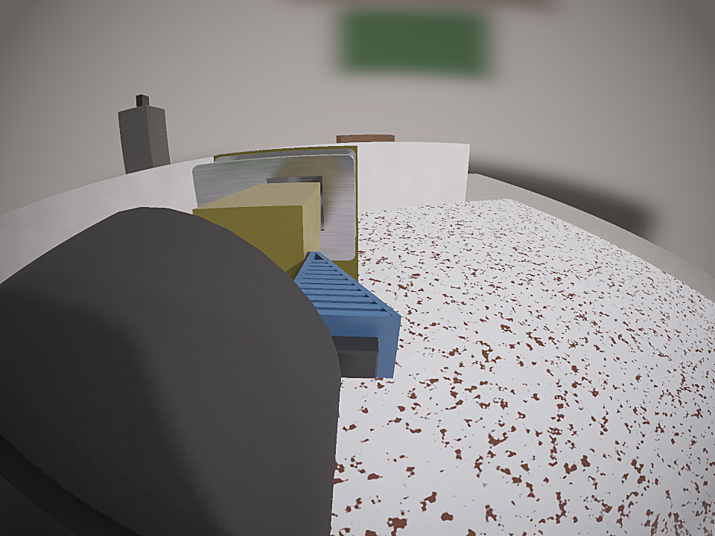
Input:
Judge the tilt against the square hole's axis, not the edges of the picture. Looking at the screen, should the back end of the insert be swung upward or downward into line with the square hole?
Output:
downward

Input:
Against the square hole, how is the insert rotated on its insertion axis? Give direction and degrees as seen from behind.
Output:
Clockwise 2°

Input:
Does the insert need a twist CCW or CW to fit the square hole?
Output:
It needs a 2° twist CCW.

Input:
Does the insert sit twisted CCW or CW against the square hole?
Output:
It sits twisted 2° CW.

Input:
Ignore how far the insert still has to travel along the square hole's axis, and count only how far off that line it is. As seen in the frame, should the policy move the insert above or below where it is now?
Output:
Above

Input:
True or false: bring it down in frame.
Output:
False

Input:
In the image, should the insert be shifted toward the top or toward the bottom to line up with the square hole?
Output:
Toward the top

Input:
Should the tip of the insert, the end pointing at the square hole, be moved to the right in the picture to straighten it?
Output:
Yes

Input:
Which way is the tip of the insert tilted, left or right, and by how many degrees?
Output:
Left, 4 degrees

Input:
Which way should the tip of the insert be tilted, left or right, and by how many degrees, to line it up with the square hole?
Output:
Right, 4 degrees
